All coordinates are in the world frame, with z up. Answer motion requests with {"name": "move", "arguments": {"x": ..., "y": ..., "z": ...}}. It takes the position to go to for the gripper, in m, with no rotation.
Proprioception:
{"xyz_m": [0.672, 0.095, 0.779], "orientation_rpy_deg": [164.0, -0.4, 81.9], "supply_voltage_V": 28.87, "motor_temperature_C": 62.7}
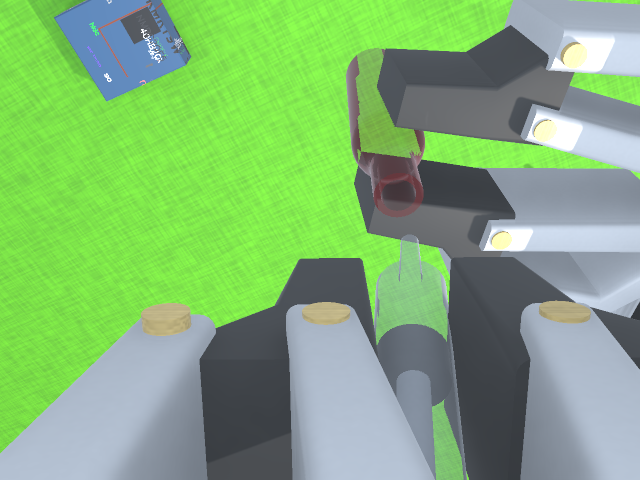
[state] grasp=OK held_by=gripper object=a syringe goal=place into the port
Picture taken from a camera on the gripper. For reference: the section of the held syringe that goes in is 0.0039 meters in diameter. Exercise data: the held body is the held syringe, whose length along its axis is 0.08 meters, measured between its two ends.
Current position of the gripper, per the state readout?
[0.672, 0.095, 0.779]
